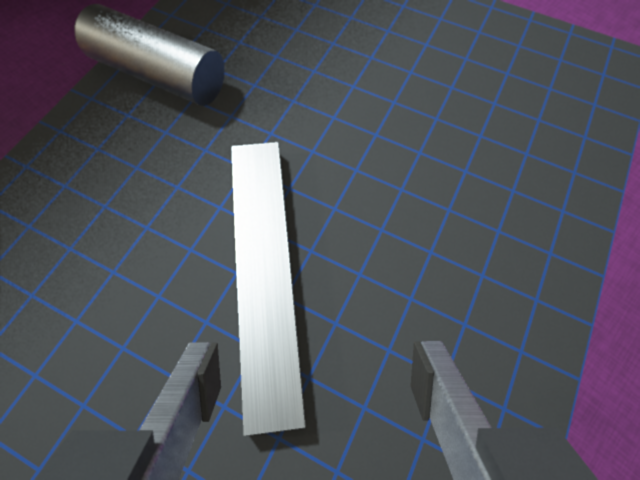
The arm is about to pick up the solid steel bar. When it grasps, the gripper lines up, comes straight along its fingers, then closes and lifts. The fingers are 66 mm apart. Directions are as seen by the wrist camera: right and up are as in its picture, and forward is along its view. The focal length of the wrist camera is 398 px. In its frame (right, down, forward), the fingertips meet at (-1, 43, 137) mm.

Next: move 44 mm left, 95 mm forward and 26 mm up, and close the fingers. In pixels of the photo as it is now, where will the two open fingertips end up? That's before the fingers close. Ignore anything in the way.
(185, 268) and (299, 268)

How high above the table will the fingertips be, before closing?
9 mm

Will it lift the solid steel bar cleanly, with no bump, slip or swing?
Yes

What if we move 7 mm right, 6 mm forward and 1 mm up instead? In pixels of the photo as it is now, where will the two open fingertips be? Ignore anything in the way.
(243, 356) and (427, 355)

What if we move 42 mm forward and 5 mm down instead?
(243, 347) and (390, 346)

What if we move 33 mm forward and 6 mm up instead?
(239, 325) and (394, 324)

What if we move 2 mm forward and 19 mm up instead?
(221, 307) and (410, 306)

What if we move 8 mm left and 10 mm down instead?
(195, 394) and (387, 393)

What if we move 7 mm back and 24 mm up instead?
(214, 298) and (416, 297)

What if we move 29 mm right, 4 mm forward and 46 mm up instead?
(305, 231) and (491, 230)
